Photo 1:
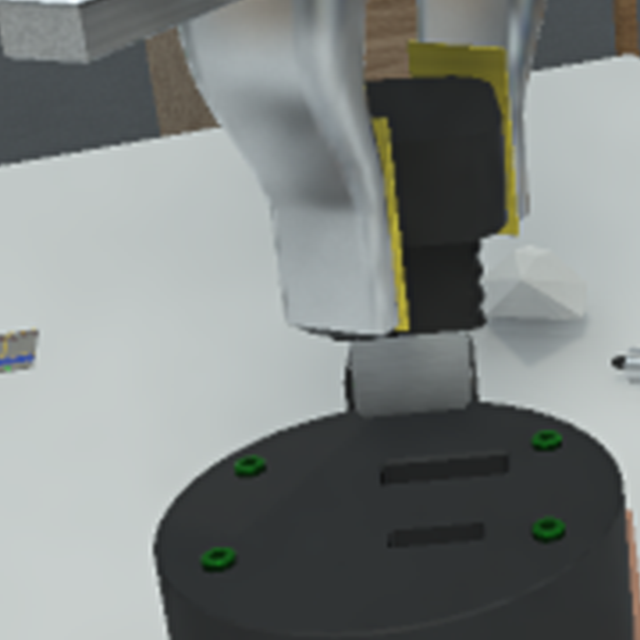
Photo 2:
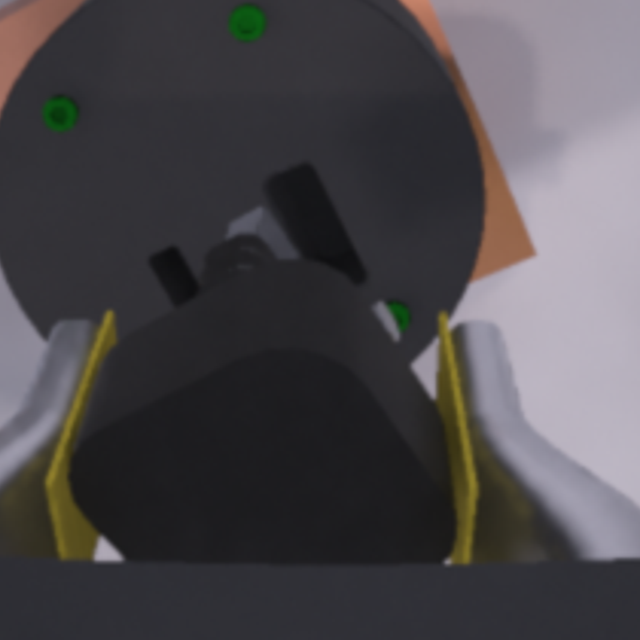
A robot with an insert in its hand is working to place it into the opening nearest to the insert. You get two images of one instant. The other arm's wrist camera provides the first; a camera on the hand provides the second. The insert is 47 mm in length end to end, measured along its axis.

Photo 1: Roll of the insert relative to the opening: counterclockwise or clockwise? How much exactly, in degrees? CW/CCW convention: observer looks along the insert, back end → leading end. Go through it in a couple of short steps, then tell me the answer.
Across its leading end, its midline runs from x=361, y=411 to x=465, y=401
Matched to the opening, that would run from x=362, y=408 to x=465, y=404
So it's rolled about 6° counterclockwise
Answer: 6° counterclockwise
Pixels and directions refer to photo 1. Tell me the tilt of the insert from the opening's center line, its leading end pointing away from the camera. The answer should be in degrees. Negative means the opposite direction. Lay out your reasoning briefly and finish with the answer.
Leading end at x=413, y=406
30 mm back along its center line: x=399, y=220
If it were straight, that would be at x=391, y=218
The difference has a component of 2.8 px towards the camera
At about 2.25 px/mm, that's 2.8 / 2.25 = 1.2 mm
Its back end leans asin(1.2 / 30) = 2° that way, so its leading end points away from the camera
Answer: 2
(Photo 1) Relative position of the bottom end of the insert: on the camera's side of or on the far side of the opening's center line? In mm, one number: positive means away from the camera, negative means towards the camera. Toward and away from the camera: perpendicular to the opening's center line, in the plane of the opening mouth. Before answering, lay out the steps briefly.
Photo 1: leading end at x=413, y=406, opening at x=444, y=466
Photo 2: leading end at x=283, y=261, opening at x=318, y=233
Let g be the gap along the axis, d the offset away from photo 1's camera, and s the offset to the right in photo 1
s ≈ -3.5 mm
In photo 1 it looks 9.5 mm out along the axis: 0.89 g + 0.46 d = 9.5
In photo 2 it looks -4.3 mm across the axis (right is positive): 0.86 d + 0.51 s = -4.3
Solving: g = 12.2 mm, d = -2.9 mm
Answer: -2.9
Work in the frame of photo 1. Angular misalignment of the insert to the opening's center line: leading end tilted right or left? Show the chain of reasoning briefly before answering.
Leading end at x=413, y=406
30 mm back along its center line: x=399, y=220
If it were straight, that would be at x=391, y=218
The difference has a component of 8.5 px right
At about 7.08 px/mm, that's 8.5 / 7.08 = 1.2 mm
Its back end leans asin(1.2 / 30) = 2° that way, so its leading end points left
Answer: left
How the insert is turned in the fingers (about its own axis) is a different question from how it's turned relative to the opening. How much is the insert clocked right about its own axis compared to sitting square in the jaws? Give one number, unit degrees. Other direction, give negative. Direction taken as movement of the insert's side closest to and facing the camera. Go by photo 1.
31
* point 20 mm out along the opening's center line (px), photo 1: x=430, y=348
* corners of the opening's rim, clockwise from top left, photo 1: x=382, y=461, x=508, y=450, x=507, y=472, x=378, y=483
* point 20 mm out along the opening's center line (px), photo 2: x=318, y=300
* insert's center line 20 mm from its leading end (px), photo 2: x=276, y=349
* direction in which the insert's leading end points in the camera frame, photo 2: [0.00, -0.48, 0.88]
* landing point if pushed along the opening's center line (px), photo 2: x=286, y=223
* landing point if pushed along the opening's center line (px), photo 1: x=422, y=478
